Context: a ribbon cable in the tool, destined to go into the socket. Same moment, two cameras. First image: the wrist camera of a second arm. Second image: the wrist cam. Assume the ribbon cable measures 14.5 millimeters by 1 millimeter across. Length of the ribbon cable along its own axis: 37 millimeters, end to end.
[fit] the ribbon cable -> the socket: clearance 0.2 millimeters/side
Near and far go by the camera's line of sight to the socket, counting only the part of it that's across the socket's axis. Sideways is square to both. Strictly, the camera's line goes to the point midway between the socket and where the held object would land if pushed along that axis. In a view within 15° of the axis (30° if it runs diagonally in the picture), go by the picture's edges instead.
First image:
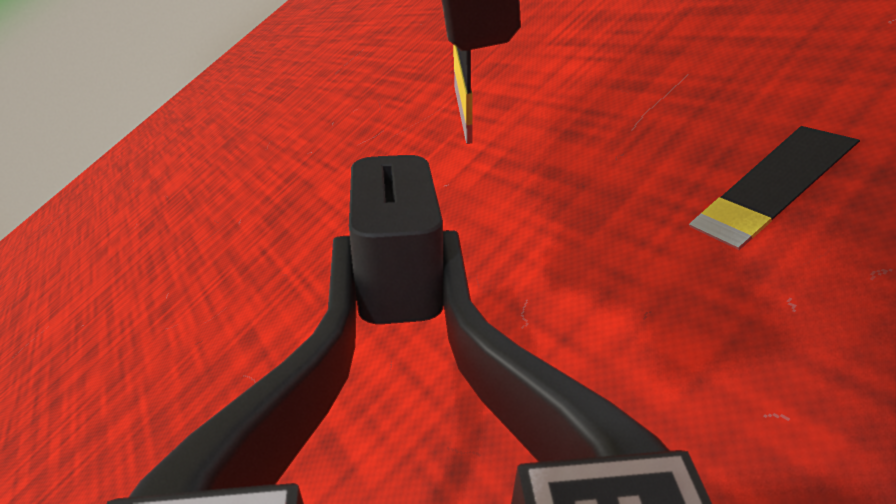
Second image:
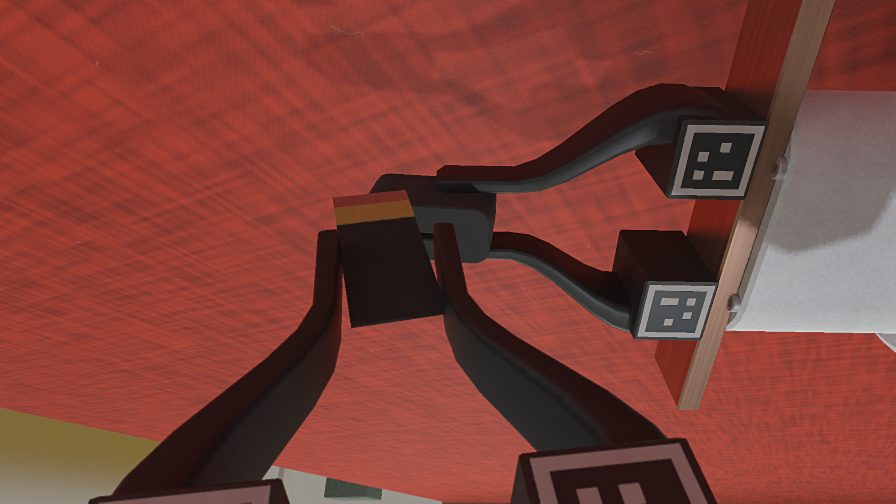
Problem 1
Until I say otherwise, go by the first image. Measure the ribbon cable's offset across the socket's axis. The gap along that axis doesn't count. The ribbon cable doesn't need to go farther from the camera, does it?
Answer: No, it doesn't.

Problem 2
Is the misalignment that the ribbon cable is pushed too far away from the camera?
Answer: Yes

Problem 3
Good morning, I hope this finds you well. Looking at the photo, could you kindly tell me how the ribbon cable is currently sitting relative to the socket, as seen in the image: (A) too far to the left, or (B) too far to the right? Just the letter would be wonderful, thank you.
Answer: B

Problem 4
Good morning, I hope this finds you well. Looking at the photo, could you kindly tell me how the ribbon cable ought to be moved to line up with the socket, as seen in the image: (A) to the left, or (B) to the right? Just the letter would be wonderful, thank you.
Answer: A

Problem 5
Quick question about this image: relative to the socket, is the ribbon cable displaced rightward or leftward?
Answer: It's displaced rightward.

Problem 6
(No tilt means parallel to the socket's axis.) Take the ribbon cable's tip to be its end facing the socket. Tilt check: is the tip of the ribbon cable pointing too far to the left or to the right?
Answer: right

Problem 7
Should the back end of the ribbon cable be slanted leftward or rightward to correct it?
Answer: It should be slanted rightward.

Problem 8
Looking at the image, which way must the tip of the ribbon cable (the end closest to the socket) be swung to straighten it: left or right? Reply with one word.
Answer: left

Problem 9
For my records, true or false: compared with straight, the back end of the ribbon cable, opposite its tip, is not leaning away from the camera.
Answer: True

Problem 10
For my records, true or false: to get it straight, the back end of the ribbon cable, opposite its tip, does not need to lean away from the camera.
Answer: False
